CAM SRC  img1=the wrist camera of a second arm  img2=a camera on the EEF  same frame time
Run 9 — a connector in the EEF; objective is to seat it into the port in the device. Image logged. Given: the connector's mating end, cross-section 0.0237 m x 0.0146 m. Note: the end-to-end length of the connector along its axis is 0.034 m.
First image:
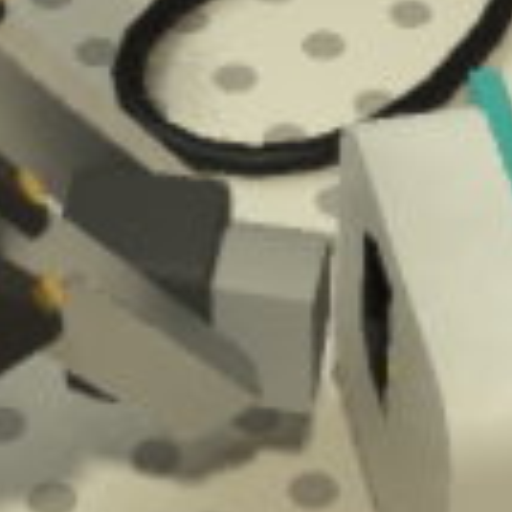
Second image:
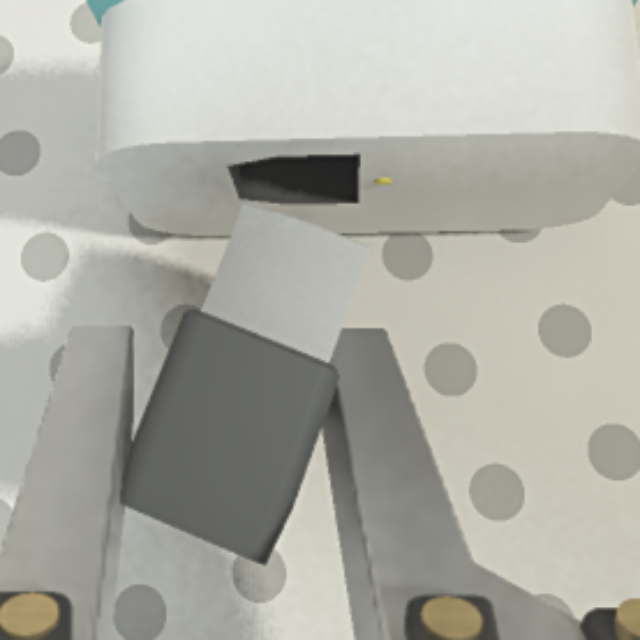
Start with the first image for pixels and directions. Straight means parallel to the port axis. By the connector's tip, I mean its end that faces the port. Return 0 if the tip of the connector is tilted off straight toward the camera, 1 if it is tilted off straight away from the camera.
0
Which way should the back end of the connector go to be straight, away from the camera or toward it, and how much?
Toward the camera, 15 degrees.
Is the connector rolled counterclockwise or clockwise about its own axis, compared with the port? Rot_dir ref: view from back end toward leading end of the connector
Clockwise
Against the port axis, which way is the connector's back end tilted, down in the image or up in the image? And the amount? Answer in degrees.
16° up
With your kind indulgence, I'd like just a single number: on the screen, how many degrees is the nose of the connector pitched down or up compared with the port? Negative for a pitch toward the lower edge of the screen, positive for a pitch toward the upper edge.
-16°
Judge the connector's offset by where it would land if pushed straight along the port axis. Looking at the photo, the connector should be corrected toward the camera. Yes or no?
No
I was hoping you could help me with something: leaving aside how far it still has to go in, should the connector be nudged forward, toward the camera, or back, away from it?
back
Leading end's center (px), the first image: [322, 316]
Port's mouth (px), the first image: [375, 315]
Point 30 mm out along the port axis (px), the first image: [154, 348]
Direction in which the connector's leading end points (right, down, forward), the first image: [0.99, 0.15, -0.07]
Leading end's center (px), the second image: [299, 239]
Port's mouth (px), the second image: [296, 182]
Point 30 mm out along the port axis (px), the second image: [301, 441]
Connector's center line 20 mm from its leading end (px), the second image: [237, 403]
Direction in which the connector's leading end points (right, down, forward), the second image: [0.37, -0.88, 0.30]
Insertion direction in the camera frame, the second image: [0.00, -0.94, 0.35]
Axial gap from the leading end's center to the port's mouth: 7.4 mm
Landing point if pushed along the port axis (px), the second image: [298, 178]
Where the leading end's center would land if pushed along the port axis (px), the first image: [376, 308]
